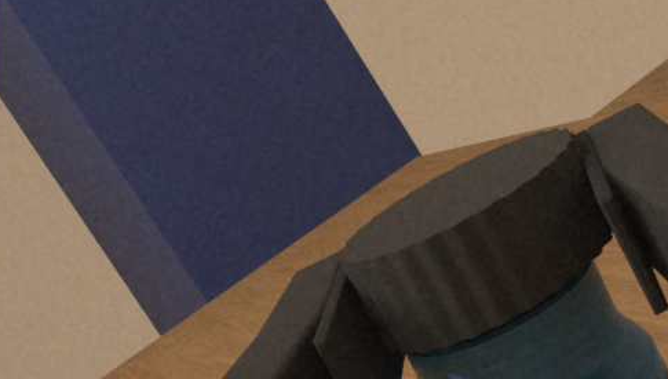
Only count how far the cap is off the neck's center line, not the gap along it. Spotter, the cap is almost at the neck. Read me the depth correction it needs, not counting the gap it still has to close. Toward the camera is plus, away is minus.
-1.3 mm
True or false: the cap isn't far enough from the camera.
True
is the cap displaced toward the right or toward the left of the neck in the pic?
toward the right
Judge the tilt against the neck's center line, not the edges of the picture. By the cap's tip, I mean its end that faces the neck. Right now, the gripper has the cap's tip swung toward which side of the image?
Right
